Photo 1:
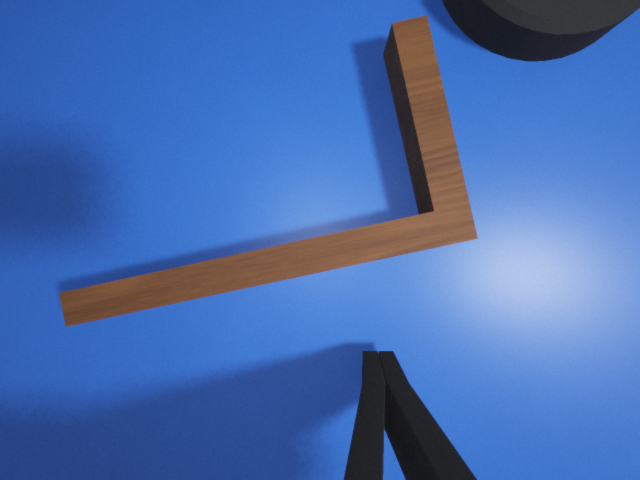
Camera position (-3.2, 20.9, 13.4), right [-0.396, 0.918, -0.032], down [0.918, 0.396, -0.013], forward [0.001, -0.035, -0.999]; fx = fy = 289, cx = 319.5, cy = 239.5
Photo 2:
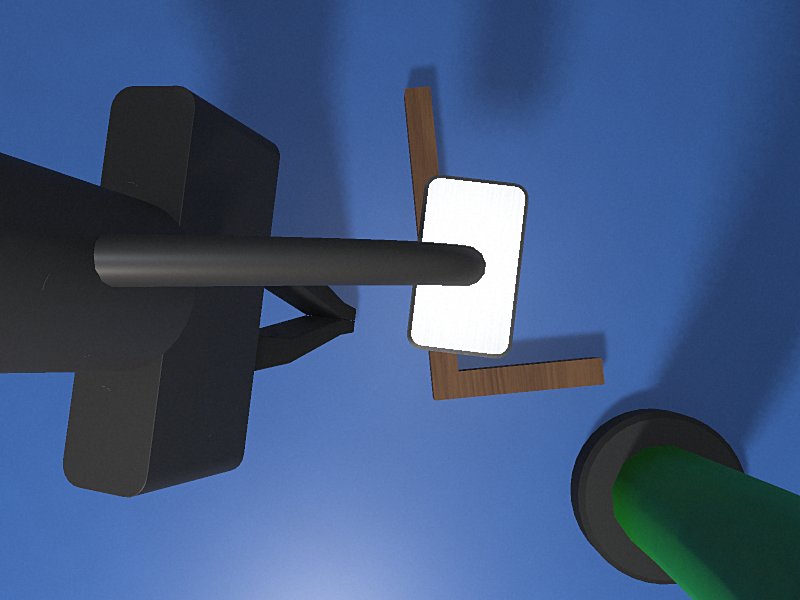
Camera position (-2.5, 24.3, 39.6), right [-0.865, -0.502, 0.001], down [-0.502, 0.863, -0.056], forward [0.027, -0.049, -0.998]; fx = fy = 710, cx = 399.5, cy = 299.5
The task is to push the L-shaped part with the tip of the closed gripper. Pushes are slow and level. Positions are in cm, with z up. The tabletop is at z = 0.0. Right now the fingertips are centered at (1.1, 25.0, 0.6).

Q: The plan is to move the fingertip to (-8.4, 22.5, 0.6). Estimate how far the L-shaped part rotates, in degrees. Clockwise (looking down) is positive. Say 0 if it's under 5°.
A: -26

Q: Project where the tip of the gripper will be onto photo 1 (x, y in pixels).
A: (410, 149)

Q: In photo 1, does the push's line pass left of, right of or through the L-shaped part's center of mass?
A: Right of it
